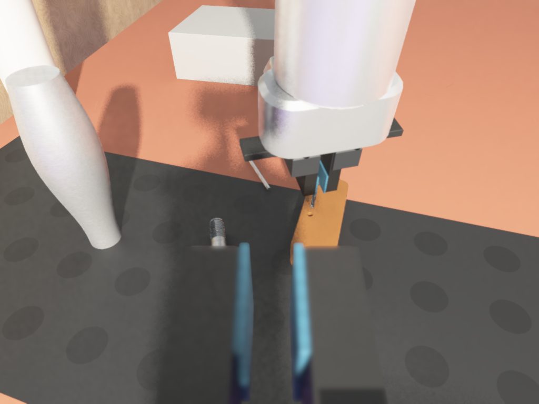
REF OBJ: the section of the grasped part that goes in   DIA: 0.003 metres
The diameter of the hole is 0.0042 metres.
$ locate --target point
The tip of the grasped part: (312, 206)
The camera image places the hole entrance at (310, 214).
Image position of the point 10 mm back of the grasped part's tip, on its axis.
(313, 196)
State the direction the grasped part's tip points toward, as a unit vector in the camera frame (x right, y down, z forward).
[-0.05, 0.75, 0.66]
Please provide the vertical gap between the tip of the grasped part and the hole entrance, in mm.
11.8 mm
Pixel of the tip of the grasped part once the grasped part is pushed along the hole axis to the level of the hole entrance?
(311, 217)
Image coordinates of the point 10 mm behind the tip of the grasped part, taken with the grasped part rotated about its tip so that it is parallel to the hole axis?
(313, 197)
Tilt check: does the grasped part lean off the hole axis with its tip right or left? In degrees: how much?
left, 4 degrees
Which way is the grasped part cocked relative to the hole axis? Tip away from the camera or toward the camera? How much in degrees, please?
toward, 2 degrees
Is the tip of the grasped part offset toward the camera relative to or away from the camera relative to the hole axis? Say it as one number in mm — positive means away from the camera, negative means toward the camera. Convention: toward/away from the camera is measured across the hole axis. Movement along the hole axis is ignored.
-3.4
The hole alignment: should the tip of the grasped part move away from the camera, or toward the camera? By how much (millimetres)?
away, 3.4 mm
